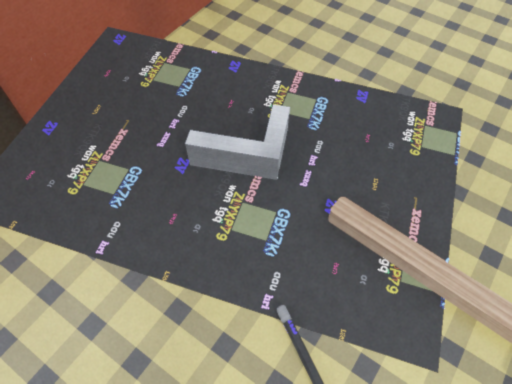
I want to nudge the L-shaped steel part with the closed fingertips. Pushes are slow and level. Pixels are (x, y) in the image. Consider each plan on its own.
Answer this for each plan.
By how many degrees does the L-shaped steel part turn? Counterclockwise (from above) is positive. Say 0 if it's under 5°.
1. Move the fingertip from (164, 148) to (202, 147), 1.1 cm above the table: 0
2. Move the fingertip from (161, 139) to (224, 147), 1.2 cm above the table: 0
